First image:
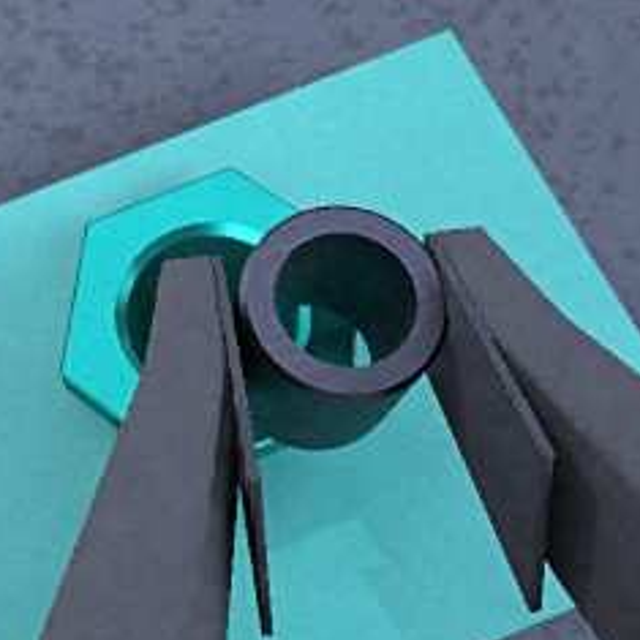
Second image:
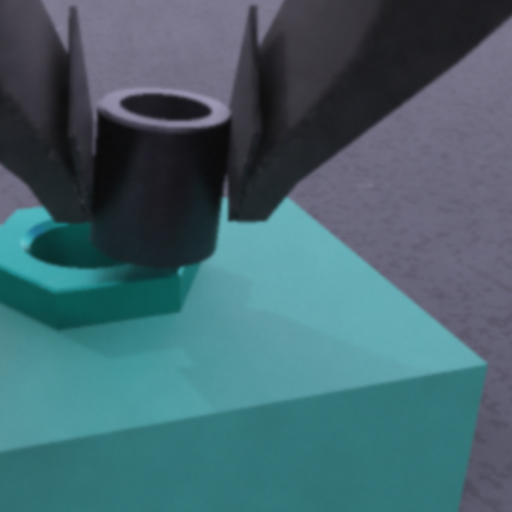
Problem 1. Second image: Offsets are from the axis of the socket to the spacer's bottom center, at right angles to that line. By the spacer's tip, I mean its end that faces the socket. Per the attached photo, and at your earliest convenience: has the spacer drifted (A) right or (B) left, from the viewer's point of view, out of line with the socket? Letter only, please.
A
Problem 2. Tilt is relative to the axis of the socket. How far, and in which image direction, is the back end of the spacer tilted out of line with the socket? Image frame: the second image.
5° to the right
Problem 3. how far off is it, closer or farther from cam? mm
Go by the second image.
closer, 8.5 mm
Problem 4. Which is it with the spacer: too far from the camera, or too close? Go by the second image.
Too close to the camera, 8.5 mm.
